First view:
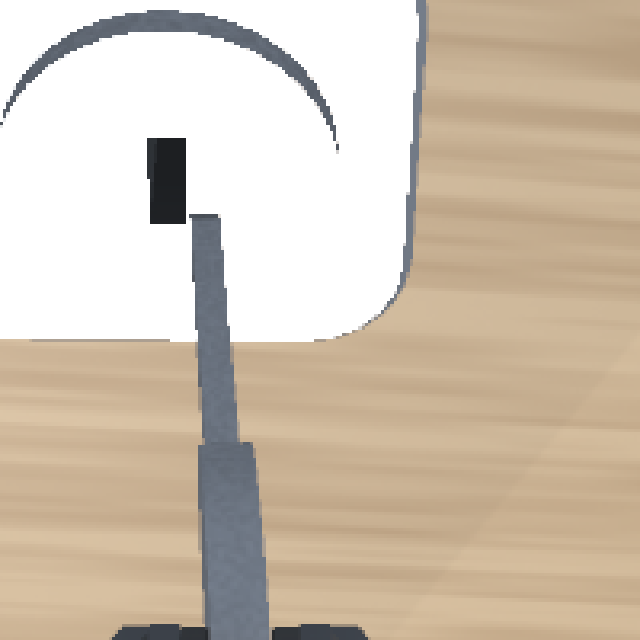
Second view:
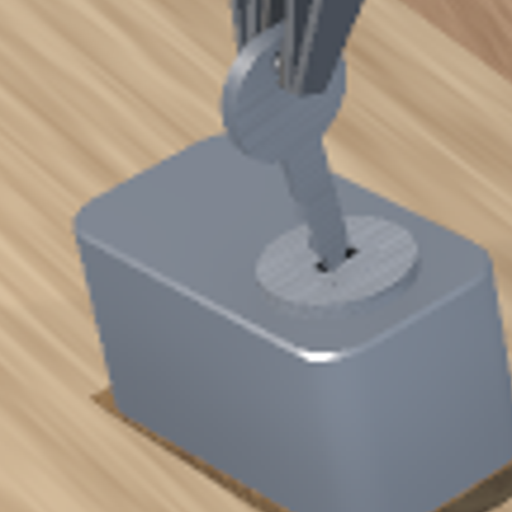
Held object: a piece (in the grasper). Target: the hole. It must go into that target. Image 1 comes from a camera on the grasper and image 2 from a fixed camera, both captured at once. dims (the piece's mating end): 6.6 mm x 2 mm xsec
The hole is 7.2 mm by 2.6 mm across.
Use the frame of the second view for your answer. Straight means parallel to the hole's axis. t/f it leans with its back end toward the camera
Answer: true

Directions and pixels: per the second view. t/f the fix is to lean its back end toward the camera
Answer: false
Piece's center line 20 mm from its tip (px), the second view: (303, 162)
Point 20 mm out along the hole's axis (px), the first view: (152, 372)
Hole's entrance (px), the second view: (336, 259)
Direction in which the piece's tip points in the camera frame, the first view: [-0.07, -0.66, 0.75]
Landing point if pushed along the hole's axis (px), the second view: (333, 273)
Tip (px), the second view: (332, 266)
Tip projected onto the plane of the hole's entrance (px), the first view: (204, 213)

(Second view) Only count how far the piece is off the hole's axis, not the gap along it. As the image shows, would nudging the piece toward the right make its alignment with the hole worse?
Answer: No

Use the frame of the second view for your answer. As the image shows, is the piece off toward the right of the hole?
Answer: No
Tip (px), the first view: (204, 224)
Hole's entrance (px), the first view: (167, 181)

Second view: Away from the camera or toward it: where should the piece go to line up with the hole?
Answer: Away from it

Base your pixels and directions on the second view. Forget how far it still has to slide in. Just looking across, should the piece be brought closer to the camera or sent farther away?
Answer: farther away

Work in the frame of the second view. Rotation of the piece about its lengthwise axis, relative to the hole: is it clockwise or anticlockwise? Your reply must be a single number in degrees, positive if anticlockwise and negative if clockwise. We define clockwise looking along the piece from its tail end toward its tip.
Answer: 1
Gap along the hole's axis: 1.3 mm

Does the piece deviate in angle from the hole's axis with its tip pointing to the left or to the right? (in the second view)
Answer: Right

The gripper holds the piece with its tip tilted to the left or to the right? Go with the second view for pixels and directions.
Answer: The tip is tilted to the right.
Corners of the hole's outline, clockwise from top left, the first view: (146, 136), (185, 136), (186, 224), (149, 224)

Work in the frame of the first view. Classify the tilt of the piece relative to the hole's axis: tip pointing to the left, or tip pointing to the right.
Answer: Left

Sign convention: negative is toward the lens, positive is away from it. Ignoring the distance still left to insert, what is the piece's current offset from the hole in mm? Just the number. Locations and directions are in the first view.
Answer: 2.5

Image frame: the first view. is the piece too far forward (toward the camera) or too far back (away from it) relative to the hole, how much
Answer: too far back, 2.5 mm
